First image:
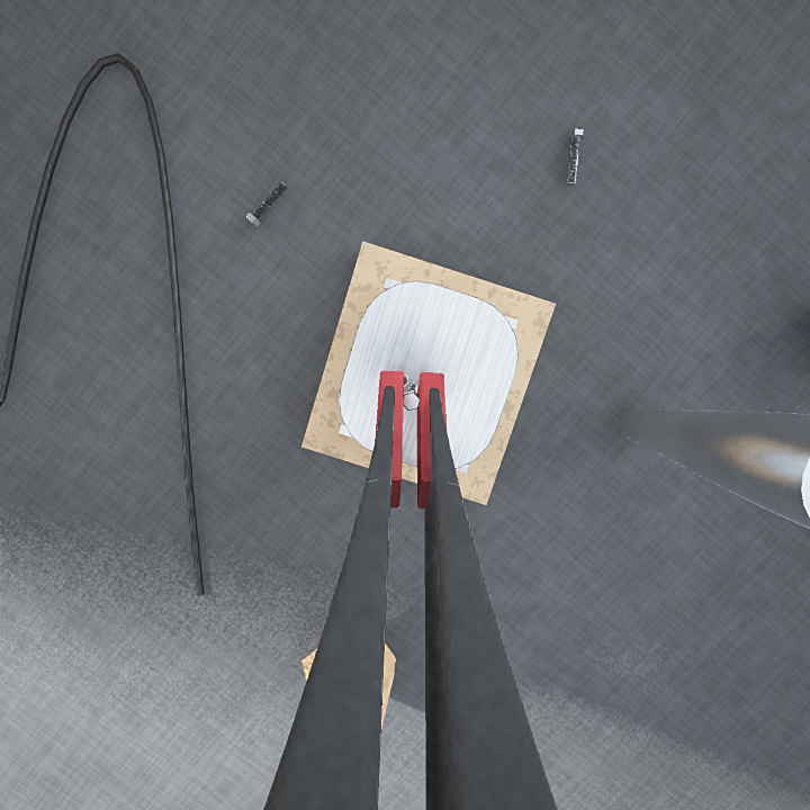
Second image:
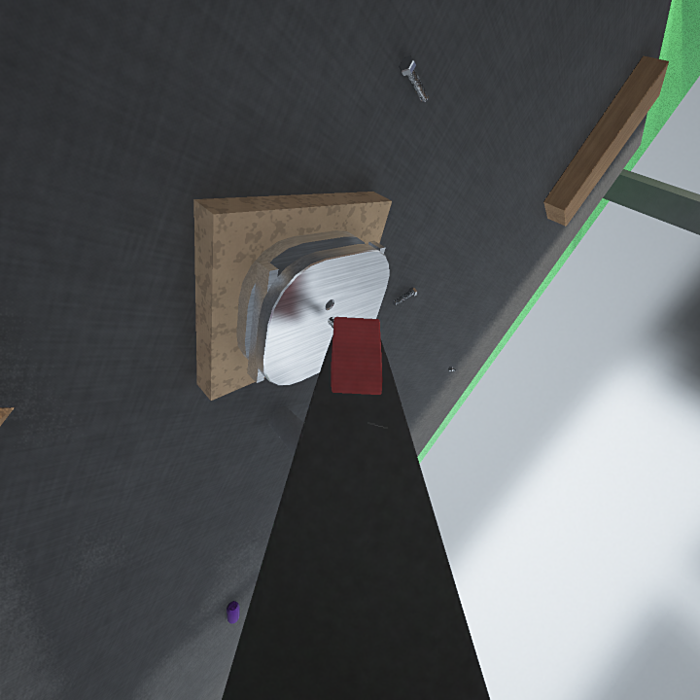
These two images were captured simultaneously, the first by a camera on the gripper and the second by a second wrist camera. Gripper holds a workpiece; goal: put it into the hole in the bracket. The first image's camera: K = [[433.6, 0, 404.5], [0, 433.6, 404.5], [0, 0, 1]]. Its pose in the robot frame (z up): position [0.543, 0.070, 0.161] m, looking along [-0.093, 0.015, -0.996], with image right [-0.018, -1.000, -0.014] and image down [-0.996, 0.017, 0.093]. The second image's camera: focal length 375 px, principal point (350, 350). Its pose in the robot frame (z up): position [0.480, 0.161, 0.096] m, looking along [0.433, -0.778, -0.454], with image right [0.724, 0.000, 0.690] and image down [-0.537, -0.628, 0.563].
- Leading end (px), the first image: (413, 387)
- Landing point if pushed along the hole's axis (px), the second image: (325, 315)
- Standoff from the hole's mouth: 3 mm

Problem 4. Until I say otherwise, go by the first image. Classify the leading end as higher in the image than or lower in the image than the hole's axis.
Lower

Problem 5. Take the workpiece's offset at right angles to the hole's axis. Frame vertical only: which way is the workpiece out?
Toward the bottom
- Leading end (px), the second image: (330, 319)
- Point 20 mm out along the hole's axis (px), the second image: (372, 337)
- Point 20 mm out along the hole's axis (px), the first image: (400, 383)
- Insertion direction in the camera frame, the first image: [0.01, -0.09, 1.00]
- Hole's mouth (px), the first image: (401, 380)

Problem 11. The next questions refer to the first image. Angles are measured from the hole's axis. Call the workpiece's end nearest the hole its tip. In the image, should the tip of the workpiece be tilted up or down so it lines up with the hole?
down

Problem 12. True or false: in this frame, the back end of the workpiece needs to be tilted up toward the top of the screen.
True
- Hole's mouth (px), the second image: (329, 304)
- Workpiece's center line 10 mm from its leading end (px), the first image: (412, 395)

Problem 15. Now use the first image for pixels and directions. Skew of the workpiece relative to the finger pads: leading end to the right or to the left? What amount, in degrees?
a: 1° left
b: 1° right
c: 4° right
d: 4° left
c

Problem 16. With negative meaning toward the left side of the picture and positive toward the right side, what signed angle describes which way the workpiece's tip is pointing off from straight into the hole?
+3°

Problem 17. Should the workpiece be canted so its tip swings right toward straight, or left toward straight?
Left
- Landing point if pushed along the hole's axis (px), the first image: (413, 387)

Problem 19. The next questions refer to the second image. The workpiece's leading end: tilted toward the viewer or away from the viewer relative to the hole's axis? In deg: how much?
Can't tell exactly from this view: somewhere between 3° away and 35° away. I'd look again from closer, or from another side.

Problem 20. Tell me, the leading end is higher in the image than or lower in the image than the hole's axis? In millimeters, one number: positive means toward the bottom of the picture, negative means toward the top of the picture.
4

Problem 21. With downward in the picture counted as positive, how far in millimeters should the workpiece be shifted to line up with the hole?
-4 mm

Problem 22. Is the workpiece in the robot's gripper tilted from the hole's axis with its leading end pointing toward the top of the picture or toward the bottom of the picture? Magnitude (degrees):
Unclear from this view: somewhere between 18° up and 14° down. I'd look again from closer, or from another side.
